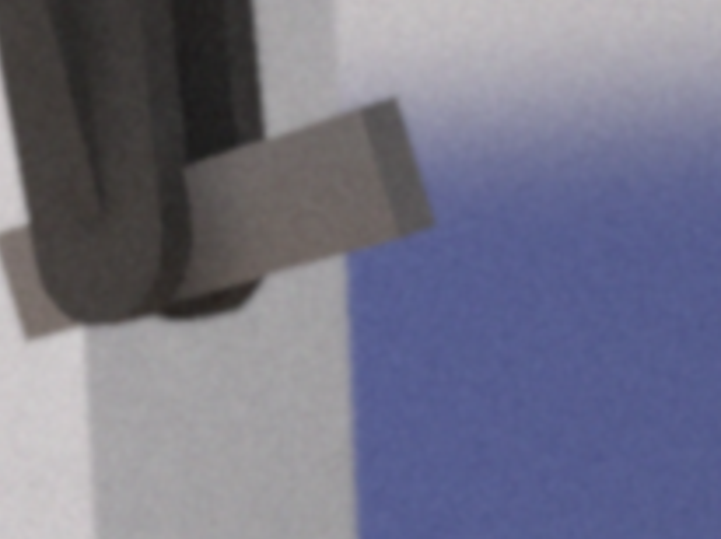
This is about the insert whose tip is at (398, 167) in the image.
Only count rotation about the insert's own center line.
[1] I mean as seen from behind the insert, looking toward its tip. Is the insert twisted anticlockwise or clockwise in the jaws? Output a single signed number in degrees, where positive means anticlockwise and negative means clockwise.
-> -12
